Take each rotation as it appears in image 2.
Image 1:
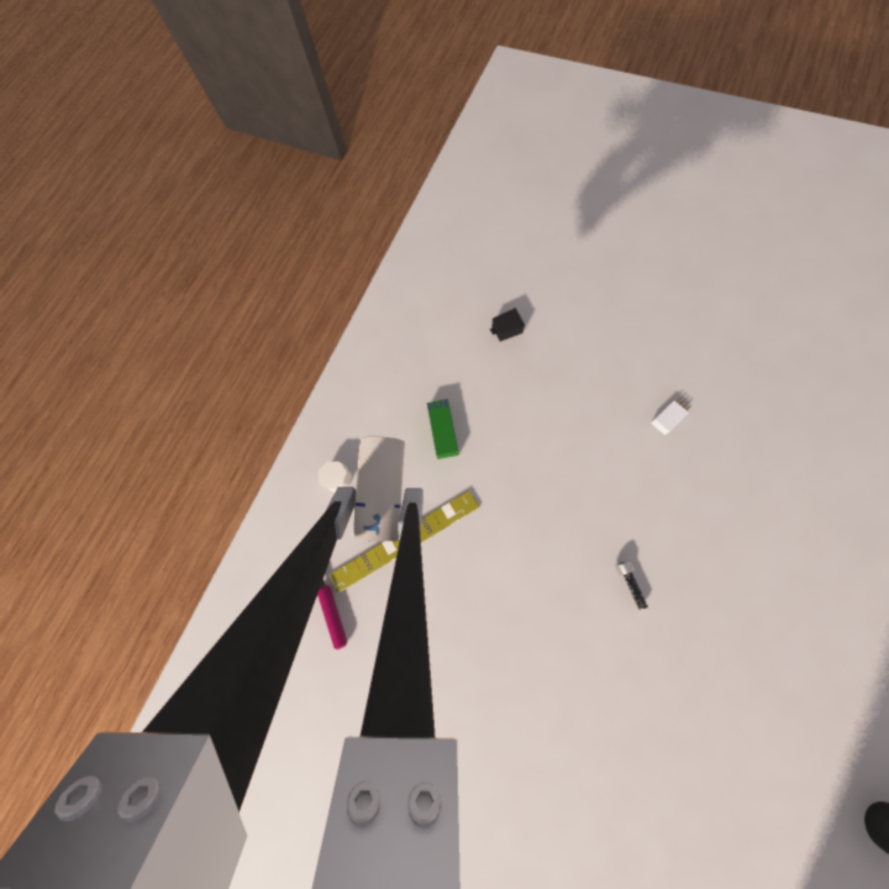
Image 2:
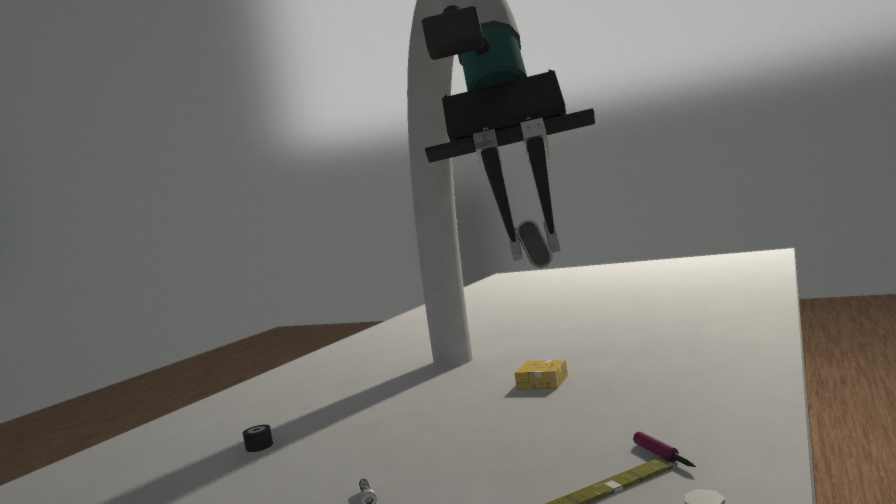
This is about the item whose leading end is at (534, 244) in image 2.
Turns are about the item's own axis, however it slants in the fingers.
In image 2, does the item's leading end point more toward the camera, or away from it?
toward

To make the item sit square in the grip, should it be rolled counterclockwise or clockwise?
clockwise

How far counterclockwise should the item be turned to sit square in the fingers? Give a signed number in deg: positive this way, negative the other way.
-14
